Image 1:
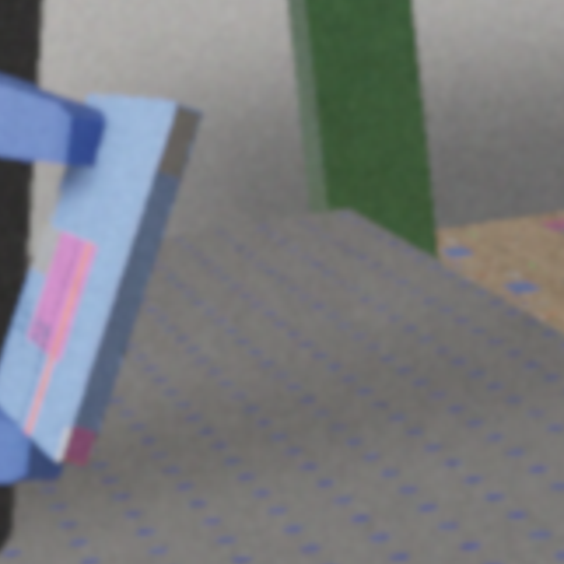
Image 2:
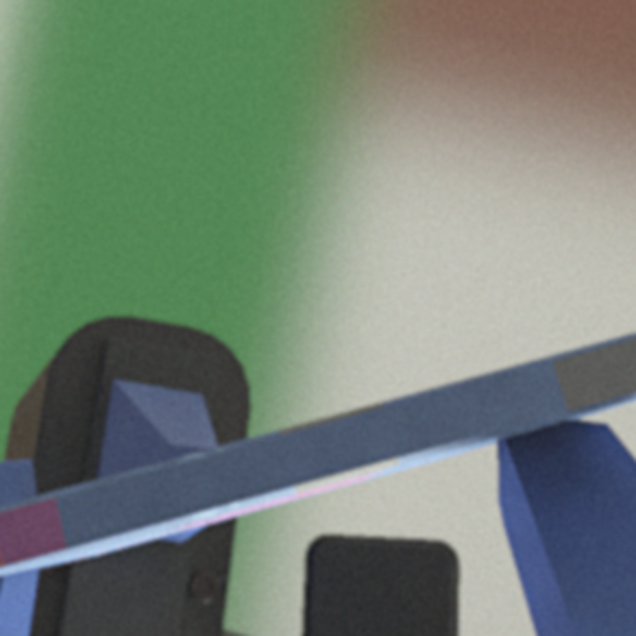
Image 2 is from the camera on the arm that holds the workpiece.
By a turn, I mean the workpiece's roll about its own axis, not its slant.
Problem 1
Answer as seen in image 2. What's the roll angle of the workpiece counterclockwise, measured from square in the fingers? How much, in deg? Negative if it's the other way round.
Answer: +11
